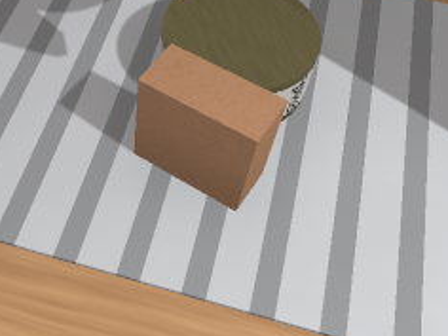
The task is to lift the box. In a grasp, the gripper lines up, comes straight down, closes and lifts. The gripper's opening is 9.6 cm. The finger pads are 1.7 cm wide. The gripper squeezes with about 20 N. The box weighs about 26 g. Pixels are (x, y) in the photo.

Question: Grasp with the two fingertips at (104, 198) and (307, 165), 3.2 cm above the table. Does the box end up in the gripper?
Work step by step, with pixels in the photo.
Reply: Way in: clear.
The fingers overlap it by 2.6 cm from their tips.
They meet a corner or a slope.
That's too steep for friction to hold.
Answer: No
